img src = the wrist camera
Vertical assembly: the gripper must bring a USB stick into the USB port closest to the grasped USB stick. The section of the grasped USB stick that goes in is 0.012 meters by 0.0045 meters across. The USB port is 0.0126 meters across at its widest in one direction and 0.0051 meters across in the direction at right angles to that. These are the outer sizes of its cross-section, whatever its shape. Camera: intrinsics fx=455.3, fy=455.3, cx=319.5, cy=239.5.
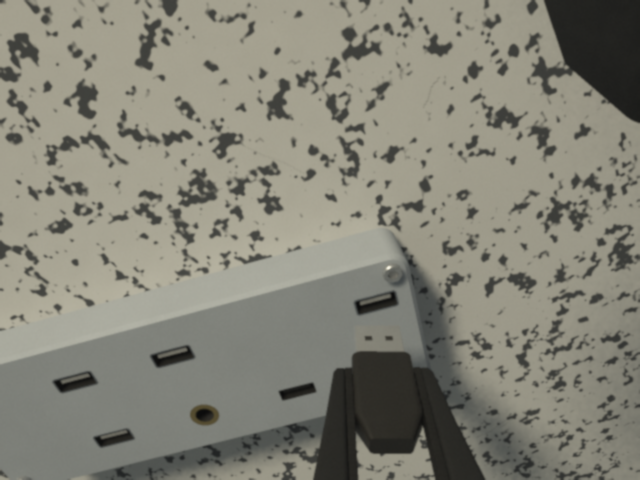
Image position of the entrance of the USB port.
(376, 303)

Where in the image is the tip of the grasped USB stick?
(376, 331)

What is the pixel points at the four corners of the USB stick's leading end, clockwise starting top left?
(354, 324), (399, 324), (398, 338), (354, 338)

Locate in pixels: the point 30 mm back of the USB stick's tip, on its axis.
(388, 419)

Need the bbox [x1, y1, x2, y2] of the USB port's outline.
[354, 291, 397, 314]

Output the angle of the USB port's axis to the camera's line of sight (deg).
36 deg

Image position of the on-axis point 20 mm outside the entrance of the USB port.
(389, 345)

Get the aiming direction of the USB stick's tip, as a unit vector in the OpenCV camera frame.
[0.03, -0.45, 0.89]

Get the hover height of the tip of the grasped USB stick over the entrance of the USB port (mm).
17.3 mm

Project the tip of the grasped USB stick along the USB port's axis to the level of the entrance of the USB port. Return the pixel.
(366, 296)

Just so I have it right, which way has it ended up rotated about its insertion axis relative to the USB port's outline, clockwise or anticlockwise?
Clockwise

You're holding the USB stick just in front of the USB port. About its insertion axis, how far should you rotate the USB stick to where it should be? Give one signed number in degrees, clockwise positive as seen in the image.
-14°

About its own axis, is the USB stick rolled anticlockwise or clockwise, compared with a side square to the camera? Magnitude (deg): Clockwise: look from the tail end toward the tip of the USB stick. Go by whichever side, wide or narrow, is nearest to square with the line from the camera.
Clockwise, 8 deg

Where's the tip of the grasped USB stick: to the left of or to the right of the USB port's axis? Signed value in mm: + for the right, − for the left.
-2.2

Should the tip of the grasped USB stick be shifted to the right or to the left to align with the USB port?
Right

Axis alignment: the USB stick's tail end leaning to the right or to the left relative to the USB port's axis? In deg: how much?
Left, 5 deg

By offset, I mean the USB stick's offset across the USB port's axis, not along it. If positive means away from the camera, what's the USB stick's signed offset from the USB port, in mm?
-3.3 mm

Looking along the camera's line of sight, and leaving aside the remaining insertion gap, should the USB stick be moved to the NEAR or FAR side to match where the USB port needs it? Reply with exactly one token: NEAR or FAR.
FAR
